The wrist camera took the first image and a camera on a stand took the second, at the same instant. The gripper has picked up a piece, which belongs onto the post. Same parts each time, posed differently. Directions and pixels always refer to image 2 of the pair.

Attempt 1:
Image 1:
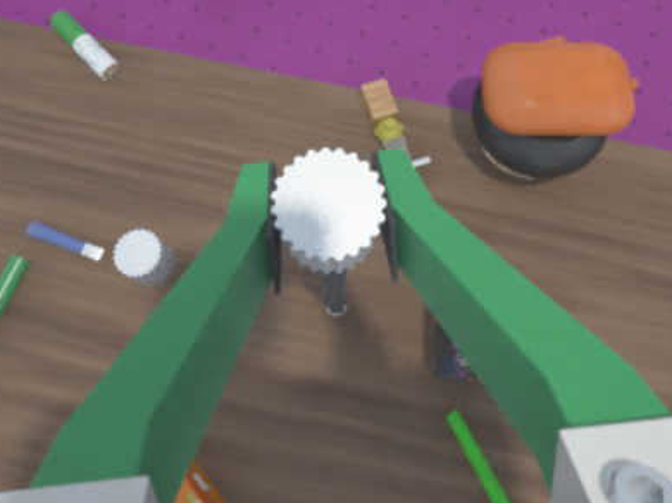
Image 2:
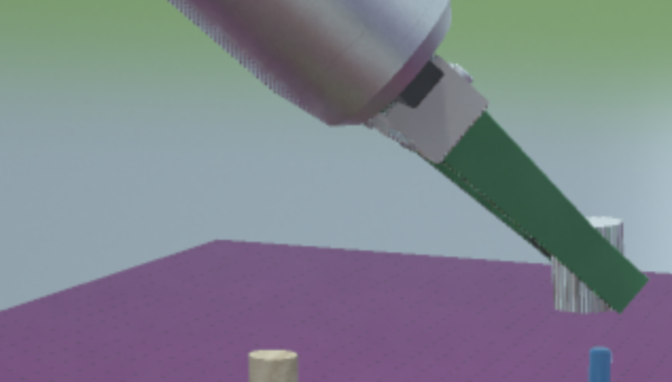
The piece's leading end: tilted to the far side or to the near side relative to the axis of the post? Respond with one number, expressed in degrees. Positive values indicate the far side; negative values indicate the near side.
+2
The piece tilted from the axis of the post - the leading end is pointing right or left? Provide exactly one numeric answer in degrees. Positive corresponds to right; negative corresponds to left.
+4
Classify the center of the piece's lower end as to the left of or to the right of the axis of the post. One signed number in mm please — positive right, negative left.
-3.3
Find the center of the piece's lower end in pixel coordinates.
x=590, y=305
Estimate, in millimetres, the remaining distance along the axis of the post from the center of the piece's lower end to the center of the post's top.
12.0 mm

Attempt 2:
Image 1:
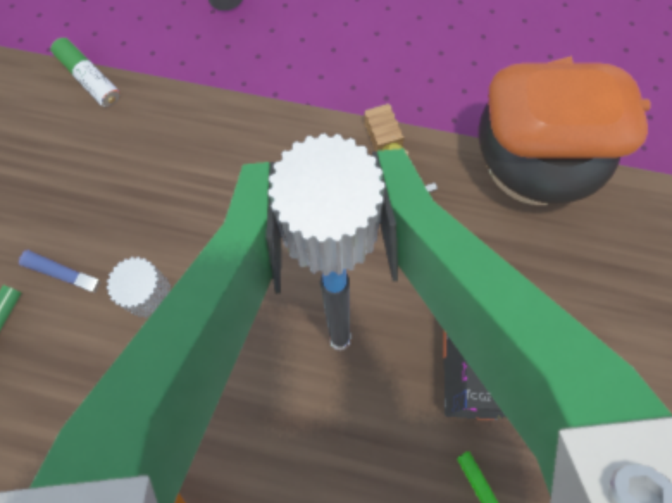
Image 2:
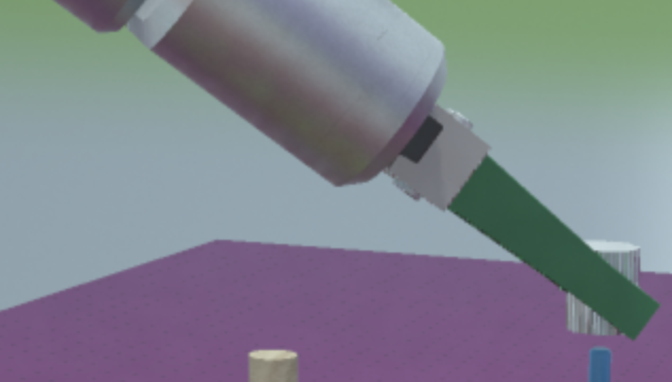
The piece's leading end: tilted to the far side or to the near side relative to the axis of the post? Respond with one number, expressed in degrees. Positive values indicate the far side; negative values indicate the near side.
0
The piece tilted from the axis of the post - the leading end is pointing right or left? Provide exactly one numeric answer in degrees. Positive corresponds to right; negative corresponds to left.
0
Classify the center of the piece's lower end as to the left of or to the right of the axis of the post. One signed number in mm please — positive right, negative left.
0.0
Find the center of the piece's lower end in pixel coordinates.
x=601, y=328
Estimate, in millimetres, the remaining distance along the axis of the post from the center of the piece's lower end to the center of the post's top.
5.6 mm
